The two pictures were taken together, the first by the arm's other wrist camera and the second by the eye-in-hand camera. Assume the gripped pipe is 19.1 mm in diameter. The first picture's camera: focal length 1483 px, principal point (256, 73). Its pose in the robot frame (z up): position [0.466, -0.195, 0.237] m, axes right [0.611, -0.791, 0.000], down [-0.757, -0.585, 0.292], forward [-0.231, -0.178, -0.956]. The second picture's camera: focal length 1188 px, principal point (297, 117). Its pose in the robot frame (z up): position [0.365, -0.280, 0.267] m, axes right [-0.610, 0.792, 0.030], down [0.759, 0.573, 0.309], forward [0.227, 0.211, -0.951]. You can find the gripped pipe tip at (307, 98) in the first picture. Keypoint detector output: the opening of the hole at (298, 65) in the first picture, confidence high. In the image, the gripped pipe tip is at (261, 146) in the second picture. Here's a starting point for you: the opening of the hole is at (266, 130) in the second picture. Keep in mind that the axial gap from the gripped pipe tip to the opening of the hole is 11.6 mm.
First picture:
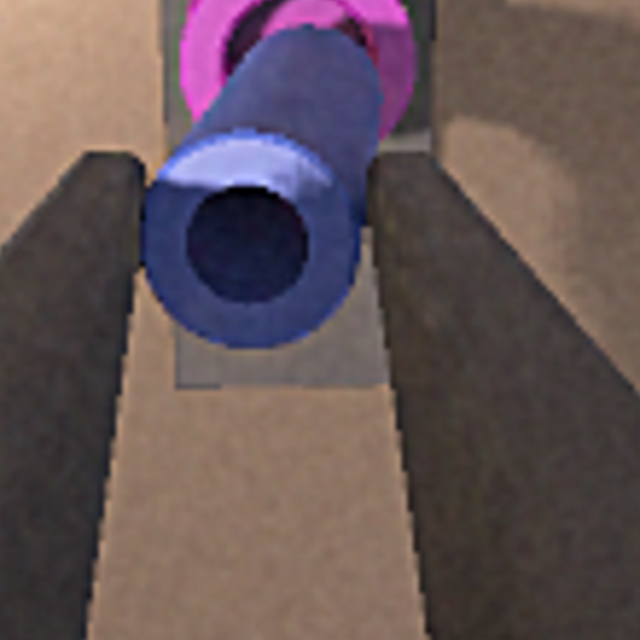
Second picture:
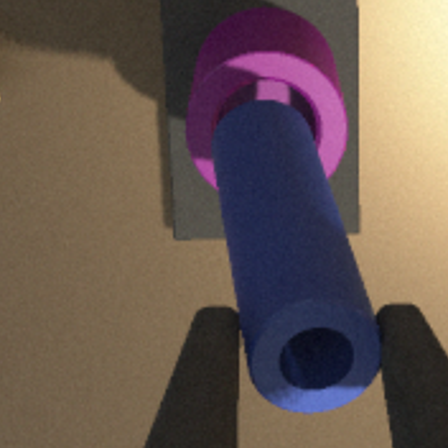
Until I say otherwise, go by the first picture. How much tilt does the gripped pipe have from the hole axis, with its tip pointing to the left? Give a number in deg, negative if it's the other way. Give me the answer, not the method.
-6
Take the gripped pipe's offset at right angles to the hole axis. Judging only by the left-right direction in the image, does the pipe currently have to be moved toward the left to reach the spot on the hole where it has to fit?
Yes
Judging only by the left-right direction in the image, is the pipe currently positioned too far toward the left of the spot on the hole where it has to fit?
No
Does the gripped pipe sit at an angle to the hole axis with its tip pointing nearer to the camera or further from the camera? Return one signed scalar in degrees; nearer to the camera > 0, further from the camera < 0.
-8
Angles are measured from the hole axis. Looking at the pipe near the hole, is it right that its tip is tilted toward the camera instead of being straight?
No
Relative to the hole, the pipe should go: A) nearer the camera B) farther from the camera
A
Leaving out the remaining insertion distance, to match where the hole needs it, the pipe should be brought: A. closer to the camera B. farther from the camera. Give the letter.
A
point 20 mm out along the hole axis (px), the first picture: (302, 112)
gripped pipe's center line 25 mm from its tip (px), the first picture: (290, 140)
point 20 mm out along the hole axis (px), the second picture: (267, 166)
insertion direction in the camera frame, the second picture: [-0.03, -0.31, 0.95]
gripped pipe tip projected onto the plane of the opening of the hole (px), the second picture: (261, 126)
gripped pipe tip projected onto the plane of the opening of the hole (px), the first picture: (305, 72)
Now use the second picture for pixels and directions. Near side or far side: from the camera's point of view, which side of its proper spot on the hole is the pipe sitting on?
Near side
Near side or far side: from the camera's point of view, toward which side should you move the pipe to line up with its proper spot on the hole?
Far side
